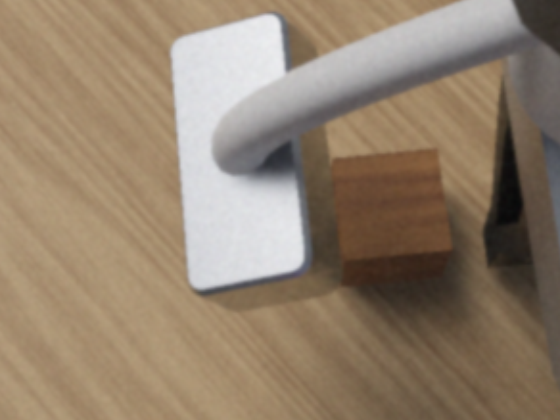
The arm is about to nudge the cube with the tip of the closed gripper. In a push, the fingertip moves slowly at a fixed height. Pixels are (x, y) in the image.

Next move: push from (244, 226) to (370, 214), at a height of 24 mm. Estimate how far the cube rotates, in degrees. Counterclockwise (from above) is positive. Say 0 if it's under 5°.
0
